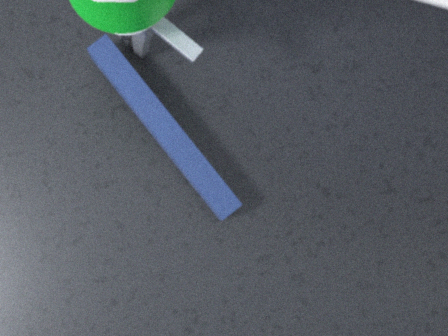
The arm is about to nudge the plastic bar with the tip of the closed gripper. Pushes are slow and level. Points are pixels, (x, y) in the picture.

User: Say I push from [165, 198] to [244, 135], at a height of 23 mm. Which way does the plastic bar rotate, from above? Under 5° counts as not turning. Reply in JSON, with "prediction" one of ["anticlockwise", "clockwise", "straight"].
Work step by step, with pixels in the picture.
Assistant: In the picture, it goes mostly right.
The center of mass is at [163, 128].
The push's line passes below the center of mass.
Pushing right, below the center of mass, turns it counterclockwise.
Answer: {"prediction": "anticlockwise"}
